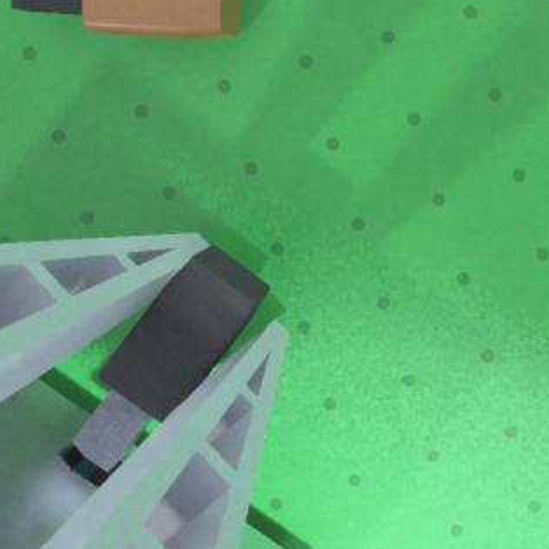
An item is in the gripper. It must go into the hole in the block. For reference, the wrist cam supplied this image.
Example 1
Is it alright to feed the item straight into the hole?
Yes. It's lined up and straight, so push it straight in.
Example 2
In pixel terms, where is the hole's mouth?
(90,460)
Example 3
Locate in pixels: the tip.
(99,448)
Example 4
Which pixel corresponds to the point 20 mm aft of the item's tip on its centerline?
(174,349)
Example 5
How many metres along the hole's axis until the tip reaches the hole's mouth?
0.002 m
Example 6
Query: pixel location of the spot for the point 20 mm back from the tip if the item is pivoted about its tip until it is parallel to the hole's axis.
(173,348)
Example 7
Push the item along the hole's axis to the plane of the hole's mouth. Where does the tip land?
(90,459)
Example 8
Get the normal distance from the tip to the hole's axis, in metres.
0.000
